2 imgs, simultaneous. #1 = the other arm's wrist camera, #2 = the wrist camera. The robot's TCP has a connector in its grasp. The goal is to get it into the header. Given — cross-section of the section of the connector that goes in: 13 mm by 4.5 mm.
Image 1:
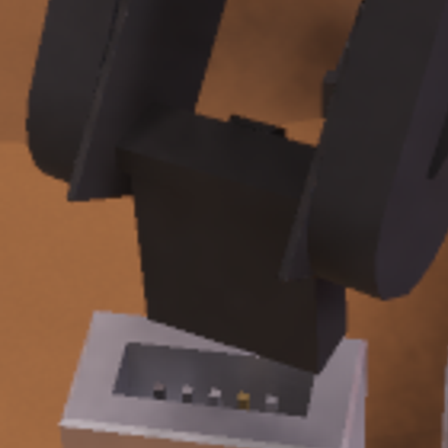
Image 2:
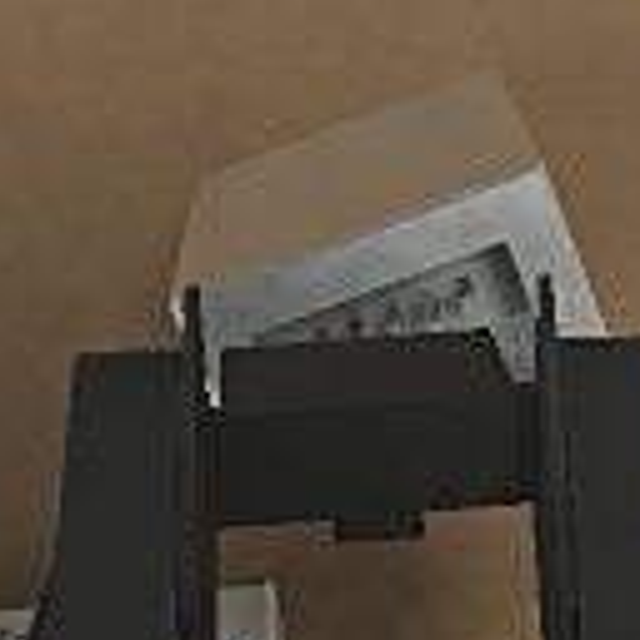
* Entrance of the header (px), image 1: [214, 378]
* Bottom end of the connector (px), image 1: [246, 328]
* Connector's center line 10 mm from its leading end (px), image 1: [238, 221]
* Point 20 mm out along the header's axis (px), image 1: [205, 164]
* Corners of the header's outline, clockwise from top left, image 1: [126, 341], [317, 362], [306, 417], [111, 394]
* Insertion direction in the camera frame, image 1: [0.09, 0.74, 0.66]
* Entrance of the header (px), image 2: [395, 335]
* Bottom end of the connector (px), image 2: [358, 382]
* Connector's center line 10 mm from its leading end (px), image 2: [367, 428]
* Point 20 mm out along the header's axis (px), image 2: [409, 433]
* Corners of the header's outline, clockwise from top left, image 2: [248, 336], [506, 240], [542, 334], [286, 430]
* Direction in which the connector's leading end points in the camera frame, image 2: [-0.08, -0.21, 0.97]
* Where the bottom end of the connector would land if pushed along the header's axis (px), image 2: [356, 359]
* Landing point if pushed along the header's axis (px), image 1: [247, 377]
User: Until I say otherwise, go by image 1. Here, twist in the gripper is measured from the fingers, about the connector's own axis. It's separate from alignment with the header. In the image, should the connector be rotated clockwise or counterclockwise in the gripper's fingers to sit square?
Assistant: clockwise
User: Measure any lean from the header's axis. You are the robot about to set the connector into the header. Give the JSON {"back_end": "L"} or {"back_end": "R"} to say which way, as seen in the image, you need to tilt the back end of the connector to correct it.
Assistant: {"back_end": "R"}
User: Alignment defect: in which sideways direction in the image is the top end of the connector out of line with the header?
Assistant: Left
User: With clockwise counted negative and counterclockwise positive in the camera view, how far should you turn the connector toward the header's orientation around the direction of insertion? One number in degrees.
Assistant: +17°
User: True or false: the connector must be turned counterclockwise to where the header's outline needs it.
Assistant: True
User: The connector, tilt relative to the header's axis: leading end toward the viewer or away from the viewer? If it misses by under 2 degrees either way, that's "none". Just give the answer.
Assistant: none
